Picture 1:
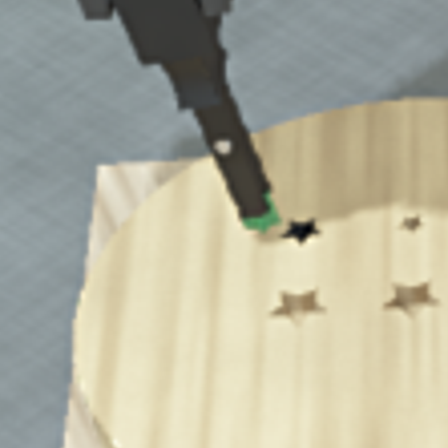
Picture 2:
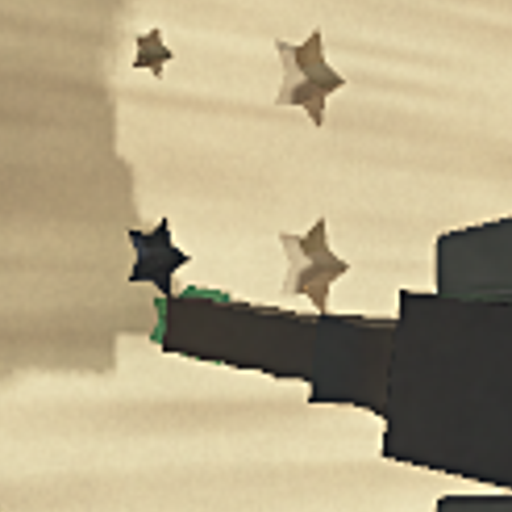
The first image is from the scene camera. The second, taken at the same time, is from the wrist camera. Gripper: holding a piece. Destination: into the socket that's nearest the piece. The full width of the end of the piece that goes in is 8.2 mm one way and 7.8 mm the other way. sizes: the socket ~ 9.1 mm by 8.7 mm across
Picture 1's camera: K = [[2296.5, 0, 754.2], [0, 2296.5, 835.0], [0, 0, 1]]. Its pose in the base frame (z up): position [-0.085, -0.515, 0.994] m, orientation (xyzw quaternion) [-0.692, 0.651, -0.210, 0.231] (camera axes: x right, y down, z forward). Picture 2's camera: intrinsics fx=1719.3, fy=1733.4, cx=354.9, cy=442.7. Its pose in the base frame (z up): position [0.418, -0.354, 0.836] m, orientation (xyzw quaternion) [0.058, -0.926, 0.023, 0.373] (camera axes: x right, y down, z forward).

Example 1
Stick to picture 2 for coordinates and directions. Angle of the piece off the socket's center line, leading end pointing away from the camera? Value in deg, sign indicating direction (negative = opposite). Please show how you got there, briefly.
If it were straight, the piece would be seen about 38° from end-on
It's seen about 36° from end-on
Its rear end leans 38 - 36 = 2° toward the camera, so its leading end points away from the camera
=> 2

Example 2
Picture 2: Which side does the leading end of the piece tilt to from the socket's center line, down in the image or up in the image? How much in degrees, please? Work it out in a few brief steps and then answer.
Leading end at (174, 320)
50 mm back along its center line: (488, 382)
If it were straight, that would be at (505, 292)
The difference has a component of 87.3 px down in the image
At about 10.81 px/mm, that's 87.3 / 10.81 = 8.1 mm
Its rear end leans asin(8.1 / 50) = 9° that way, so its leading end points up in the image
=> 9 degrees up

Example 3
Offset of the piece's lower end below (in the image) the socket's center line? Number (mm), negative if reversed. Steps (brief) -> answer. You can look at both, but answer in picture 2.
Leading end at (174, 320), socket at (156, 257)
Gap along the axis ≈ 2.8 mm
Pushed straight in, it lands at (159, 321)
Its miss has a component of 64.1 px down in the image
Scale that way ≈ 8.77 px/mm
Offset = 64.1 / 8.77 = 7.3 mm
=> 7.3

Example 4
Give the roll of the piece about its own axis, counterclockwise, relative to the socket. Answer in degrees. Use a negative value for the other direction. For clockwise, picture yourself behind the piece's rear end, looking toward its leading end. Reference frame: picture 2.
-2
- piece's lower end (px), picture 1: (264, 223)
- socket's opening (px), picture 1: (301, 231)
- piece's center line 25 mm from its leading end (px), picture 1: (221, 123)
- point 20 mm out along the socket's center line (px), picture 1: (285, 152)
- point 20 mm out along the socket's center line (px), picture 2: (270, 242)
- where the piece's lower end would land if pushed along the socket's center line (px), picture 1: (266, 233)

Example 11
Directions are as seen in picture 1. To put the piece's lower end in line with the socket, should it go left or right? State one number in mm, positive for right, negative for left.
7.3

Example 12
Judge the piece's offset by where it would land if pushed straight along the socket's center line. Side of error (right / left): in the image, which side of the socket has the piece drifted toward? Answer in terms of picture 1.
Left

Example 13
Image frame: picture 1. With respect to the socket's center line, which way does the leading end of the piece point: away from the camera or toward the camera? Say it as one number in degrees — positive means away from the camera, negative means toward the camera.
-4
